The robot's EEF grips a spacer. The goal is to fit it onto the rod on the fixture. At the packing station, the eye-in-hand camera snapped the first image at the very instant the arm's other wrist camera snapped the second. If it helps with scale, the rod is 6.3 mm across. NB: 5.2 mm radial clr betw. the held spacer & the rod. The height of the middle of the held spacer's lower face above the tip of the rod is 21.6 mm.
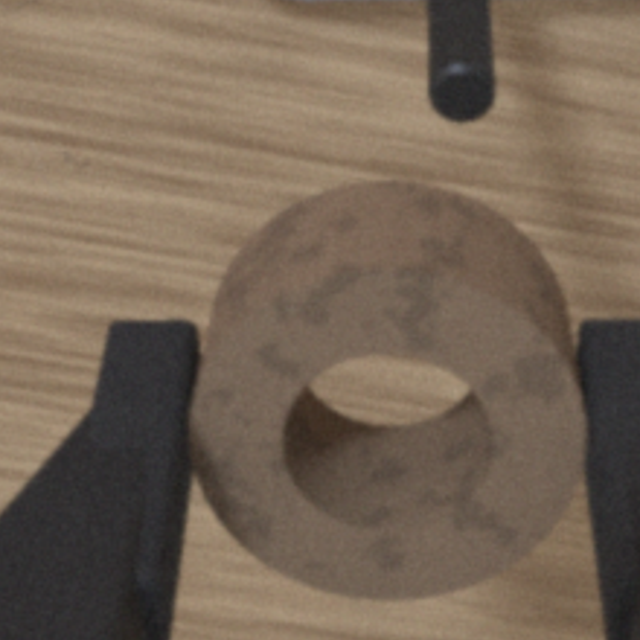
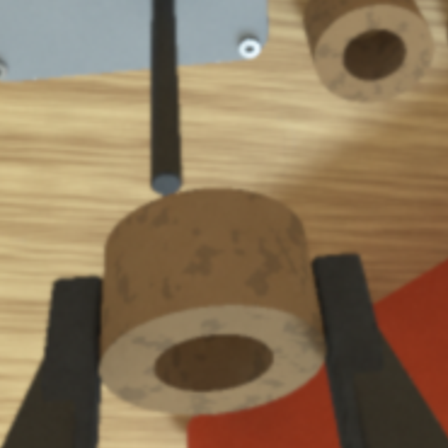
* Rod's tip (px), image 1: (462, 96)
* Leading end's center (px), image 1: (390, 344)
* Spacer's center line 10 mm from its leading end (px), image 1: (388, 406)
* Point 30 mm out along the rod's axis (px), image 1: (471, 300)
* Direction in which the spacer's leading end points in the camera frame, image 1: [0.01, -0.55, 0.84]
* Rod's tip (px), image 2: (166, 185)
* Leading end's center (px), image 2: (205, 246)
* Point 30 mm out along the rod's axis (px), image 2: (169, 355)
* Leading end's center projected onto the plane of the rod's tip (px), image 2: (198, 136)
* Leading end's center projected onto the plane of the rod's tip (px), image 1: (392, 200)
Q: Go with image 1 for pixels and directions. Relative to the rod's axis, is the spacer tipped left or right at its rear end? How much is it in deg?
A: 0 deg
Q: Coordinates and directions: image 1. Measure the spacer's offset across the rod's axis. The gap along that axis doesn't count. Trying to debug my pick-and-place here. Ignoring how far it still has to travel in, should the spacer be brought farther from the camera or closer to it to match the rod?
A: Closer
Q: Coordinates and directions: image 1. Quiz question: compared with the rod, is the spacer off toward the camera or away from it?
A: Away from it
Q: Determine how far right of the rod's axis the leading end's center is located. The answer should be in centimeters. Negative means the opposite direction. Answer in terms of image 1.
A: -0.67
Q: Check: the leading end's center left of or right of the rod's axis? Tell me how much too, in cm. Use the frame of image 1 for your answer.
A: 0.67 cm left
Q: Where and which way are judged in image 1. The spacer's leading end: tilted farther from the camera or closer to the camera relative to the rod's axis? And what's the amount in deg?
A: 9 deg farther
